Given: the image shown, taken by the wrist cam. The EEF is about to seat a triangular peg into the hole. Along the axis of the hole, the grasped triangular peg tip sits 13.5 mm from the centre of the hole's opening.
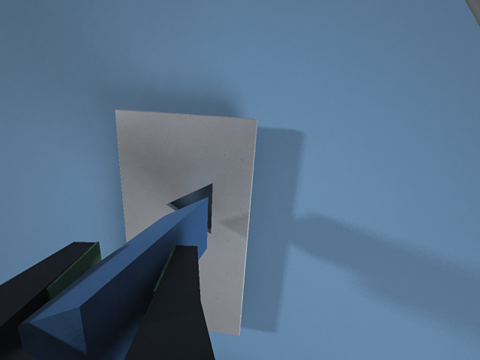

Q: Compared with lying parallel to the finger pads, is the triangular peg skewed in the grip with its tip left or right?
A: Right
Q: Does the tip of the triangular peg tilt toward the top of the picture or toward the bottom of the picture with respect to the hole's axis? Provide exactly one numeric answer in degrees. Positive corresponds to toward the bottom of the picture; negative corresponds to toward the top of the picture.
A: +1
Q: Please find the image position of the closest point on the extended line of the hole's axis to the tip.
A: (186, 220)
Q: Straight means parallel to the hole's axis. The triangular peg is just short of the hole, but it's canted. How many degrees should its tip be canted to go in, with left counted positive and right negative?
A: +7°
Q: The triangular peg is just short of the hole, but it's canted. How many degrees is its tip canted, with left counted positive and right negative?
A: -7°
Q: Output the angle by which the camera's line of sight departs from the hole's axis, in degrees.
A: 29°
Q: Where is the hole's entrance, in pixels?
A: (196, 207)
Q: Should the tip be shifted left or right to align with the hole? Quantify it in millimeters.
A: Left, 2.6 mm
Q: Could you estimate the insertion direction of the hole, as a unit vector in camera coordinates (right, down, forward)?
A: [0.12, -0.27, 0.96]
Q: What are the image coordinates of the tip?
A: (192, 220)
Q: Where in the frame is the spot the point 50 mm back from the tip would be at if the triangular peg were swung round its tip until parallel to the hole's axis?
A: (114, 328)
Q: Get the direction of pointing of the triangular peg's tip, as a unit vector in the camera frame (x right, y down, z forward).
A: [0.23, -0.24, 0.94]
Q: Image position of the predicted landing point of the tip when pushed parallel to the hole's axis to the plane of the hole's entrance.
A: (201, 208)
